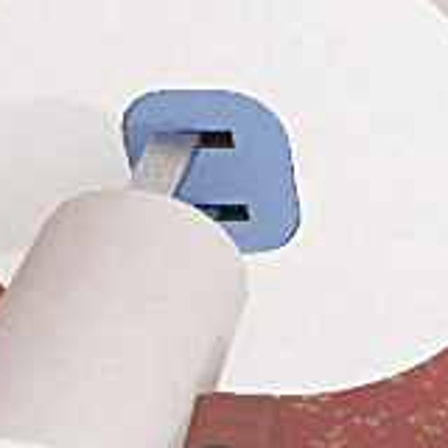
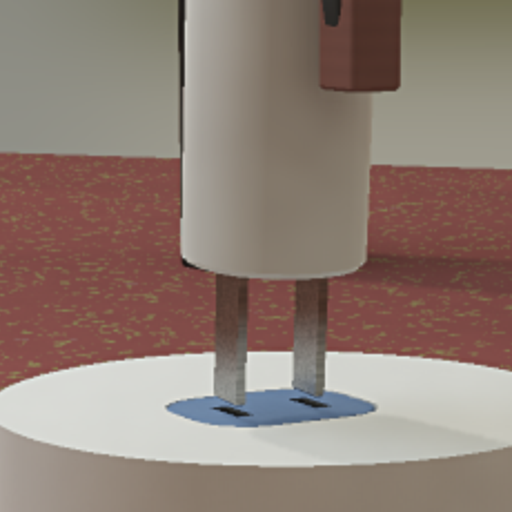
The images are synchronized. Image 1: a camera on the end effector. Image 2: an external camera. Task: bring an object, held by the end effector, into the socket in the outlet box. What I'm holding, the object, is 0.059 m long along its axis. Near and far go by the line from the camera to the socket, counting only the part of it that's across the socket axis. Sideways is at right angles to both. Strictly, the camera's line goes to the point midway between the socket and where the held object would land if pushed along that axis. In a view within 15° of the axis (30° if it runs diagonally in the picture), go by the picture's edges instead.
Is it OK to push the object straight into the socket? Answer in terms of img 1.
Not yet. Swing the object's tail end 3° right, pivoting on its tip. Shift the object 3.3 mm right and 0.7 mm away from the camera. Then push it straight in.
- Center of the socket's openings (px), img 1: (213,177)
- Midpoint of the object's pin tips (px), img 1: (189,173)
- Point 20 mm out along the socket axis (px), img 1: (184,270)
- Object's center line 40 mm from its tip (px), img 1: (93,385)
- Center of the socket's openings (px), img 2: (271,406)
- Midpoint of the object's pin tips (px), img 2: (268,397)
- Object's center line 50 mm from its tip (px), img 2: (280,29)
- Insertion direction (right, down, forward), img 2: [0.00, 0.96, 0.30]
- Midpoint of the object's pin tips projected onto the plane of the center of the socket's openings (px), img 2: (269,411)
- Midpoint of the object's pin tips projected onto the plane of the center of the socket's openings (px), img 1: (192,165)
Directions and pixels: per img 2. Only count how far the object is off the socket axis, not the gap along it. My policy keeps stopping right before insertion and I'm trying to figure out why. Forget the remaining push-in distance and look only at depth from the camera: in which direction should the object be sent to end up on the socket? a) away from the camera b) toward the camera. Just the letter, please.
a
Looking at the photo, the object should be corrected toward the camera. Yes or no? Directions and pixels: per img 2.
No
